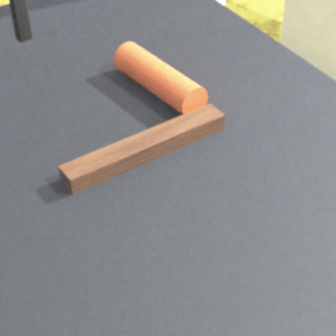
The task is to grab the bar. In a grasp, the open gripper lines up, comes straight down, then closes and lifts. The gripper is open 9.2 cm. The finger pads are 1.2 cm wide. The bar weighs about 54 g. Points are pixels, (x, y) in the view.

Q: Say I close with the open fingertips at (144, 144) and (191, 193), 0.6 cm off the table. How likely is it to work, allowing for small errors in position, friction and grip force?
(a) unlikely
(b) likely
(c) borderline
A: a
